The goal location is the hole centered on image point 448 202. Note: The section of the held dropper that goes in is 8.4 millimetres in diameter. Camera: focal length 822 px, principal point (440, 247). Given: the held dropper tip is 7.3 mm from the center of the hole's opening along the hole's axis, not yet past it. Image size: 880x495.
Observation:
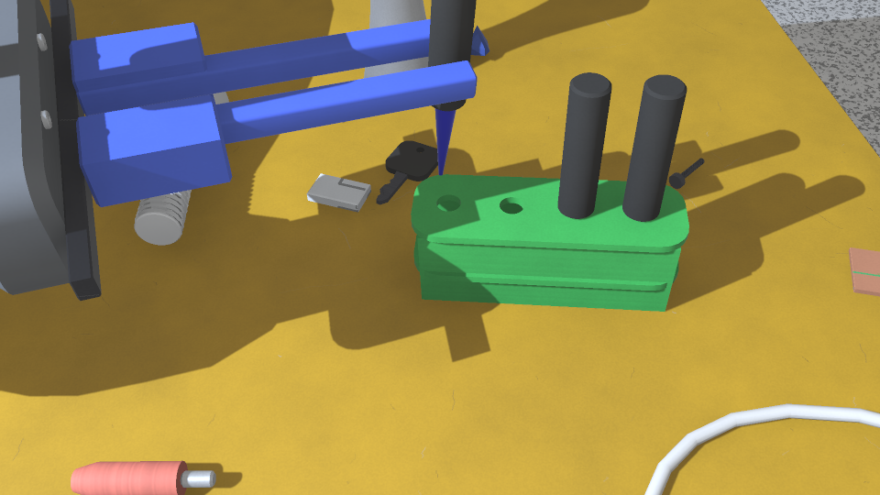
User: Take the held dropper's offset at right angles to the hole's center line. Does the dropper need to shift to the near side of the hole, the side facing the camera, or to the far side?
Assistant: near
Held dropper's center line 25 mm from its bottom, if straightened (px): (438, 122)
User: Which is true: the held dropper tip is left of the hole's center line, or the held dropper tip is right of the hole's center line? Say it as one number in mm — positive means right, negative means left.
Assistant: -3
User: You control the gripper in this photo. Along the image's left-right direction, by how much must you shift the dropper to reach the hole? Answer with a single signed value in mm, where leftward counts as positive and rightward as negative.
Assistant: -3 mm
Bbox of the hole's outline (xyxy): [436, 194, 460, 211]
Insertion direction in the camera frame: [0.03, 0.69, 0.72]
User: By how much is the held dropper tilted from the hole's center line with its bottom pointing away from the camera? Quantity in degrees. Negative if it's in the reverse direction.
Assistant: 7
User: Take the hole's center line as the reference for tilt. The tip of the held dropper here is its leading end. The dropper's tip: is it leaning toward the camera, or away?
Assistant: away
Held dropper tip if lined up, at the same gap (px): (448, 189)
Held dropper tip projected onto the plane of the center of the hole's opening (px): (441, 187)
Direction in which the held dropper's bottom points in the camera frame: [-0.05, 0.61, 0.79]
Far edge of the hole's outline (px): (448, 194)
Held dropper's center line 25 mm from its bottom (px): (444, 128)
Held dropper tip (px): (440, 173)
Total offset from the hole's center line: 10 mm
